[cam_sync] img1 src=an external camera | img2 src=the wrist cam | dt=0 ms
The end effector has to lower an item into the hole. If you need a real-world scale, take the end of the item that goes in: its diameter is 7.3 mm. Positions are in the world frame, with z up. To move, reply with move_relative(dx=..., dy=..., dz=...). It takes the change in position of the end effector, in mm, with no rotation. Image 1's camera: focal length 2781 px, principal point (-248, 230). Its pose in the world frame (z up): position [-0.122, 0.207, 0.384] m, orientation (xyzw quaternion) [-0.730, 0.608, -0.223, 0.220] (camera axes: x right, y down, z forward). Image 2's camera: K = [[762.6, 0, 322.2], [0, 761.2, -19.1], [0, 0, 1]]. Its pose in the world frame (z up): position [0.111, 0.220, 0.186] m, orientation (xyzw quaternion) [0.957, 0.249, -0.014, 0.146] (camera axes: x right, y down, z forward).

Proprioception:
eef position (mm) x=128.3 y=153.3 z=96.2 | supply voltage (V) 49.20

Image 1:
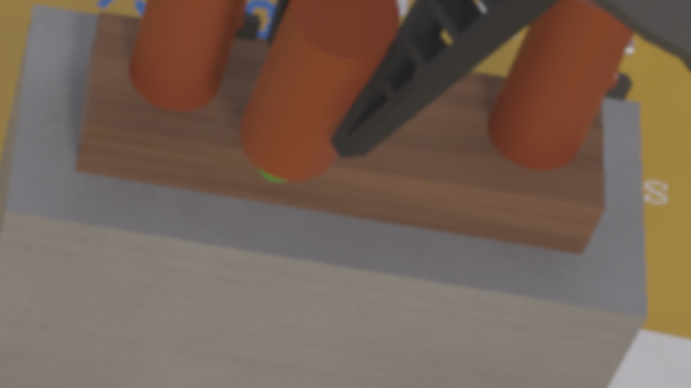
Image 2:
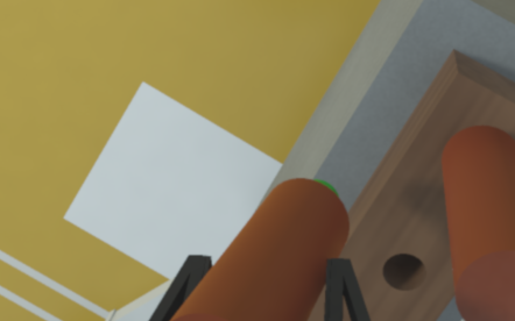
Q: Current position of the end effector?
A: x=128.3 y=153.3 z=96.2

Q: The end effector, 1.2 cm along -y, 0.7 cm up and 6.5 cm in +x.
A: move_relative(dx=65.0, dy=-12.0, dz=7.0)
